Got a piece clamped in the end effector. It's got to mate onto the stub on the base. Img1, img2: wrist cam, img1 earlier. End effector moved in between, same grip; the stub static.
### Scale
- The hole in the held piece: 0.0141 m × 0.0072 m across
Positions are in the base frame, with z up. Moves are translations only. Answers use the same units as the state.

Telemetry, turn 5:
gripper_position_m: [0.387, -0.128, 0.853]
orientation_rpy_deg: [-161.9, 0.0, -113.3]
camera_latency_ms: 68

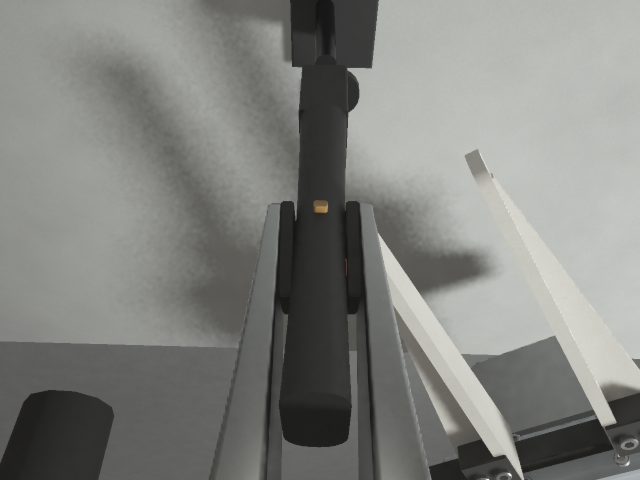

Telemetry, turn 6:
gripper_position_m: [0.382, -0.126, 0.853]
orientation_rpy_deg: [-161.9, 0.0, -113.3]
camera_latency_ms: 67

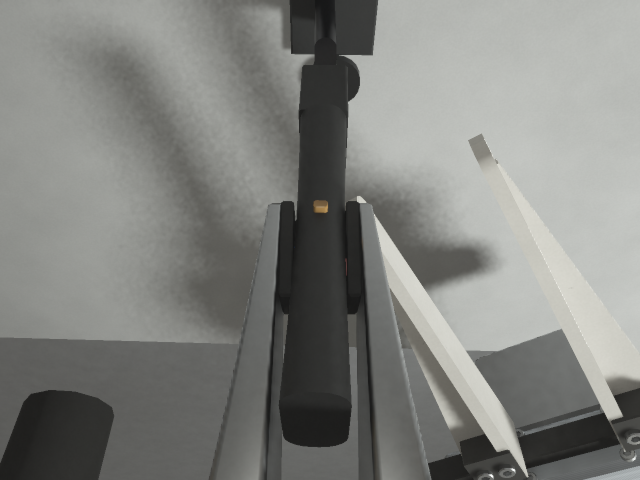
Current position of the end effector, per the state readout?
[0.382, -0.126, 0.853]
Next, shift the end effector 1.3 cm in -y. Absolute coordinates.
[0.382, -0.139, 0.853]
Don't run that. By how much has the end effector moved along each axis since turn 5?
[-0.005, 0.002, 0.000]
